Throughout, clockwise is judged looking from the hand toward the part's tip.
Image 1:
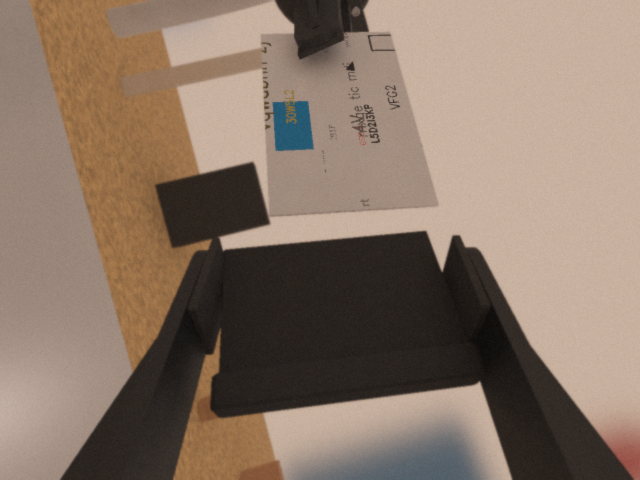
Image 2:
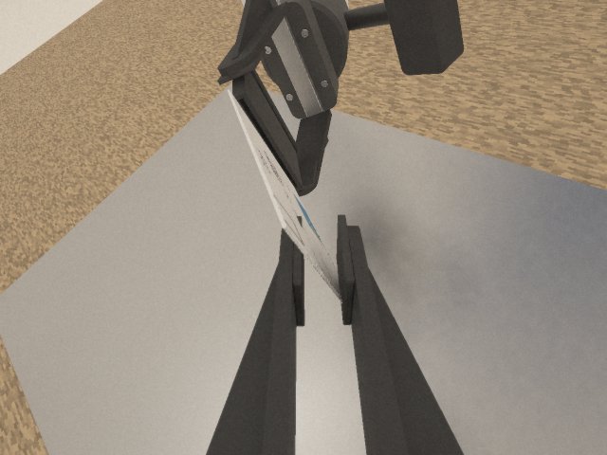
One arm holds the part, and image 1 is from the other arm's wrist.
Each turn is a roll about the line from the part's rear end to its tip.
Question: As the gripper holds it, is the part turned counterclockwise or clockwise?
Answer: Counterclockwise
